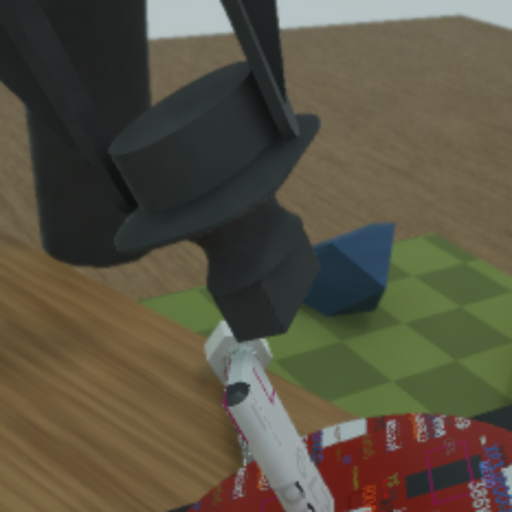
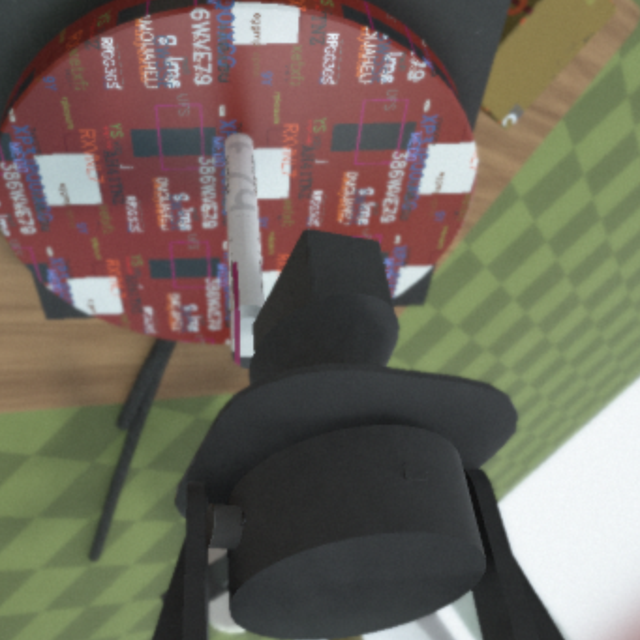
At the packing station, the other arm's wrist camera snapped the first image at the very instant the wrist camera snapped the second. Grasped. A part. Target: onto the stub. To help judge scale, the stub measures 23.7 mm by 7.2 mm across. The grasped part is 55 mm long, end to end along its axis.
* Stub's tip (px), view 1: [235, 372]
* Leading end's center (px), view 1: [280, 303]
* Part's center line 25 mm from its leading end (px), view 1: [239, 221]
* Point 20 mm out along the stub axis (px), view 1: [198, 306]
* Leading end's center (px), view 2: [312, 285]
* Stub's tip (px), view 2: [248, 344]
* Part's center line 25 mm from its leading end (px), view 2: [327, 402]
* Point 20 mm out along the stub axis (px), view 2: [253, 429]
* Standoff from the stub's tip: 2 mm
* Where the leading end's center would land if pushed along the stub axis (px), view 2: [311, 276]
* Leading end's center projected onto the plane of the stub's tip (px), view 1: [284, 310]
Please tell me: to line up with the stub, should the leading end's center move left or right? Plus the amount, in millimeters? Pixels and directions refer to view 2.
14 mm left
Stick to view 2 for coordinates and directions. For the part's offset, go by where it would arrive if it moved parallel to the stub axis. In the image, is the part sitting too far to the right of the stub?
Yes
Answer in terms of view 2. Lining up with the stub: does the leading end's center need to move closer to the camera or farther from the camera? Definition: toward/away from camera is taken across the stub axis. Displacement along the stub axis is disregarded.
Farther
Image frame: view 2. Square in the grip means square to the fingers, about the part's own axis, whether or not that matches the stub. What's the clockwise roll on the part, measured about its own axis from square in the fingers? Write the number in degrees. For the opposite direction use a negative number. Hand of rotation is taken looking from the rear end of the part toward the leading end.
+17.0
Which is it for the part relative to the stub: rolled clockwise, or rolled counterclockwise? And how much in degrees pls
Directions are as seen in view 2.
17.0° clockwise
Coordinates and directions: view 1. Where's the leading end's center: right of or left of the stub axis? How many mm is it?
18 mm right
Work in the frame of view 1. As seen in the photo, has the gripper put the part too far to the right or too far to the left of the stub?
It has put it too far to the right.
